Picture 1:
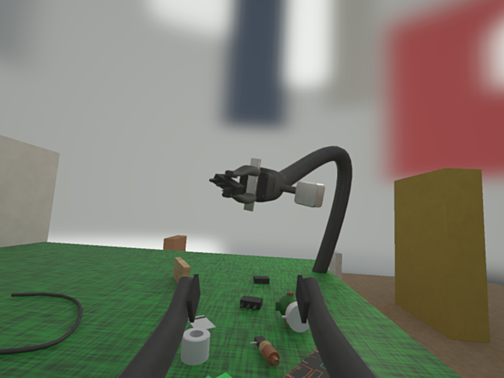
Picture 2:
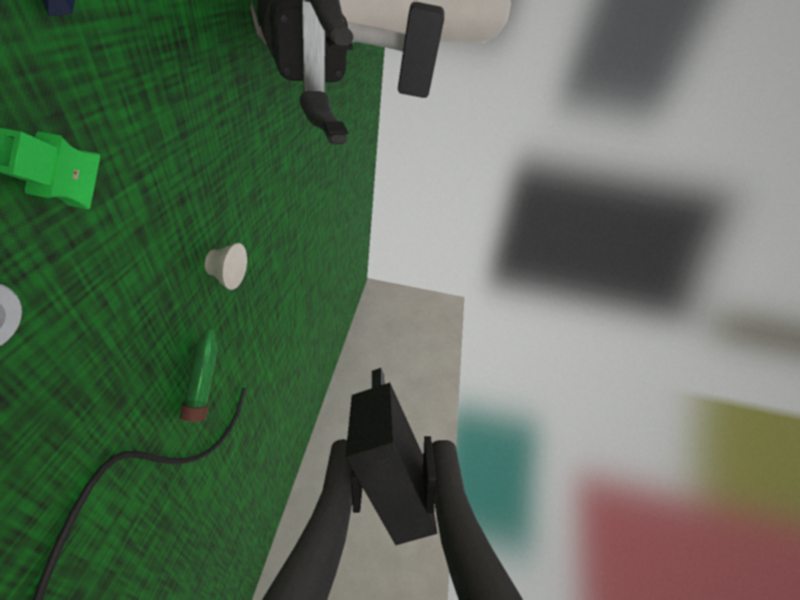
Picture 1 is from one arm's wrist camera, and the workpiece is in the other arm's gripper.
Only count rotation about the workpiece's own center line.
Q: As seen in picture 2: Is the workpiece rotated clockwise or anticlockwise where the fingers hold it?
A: Anticlockwise
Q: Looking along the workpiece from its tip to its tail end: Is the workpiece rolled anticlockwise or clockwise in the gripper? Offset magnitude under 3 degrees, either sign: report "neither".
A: Clockwise
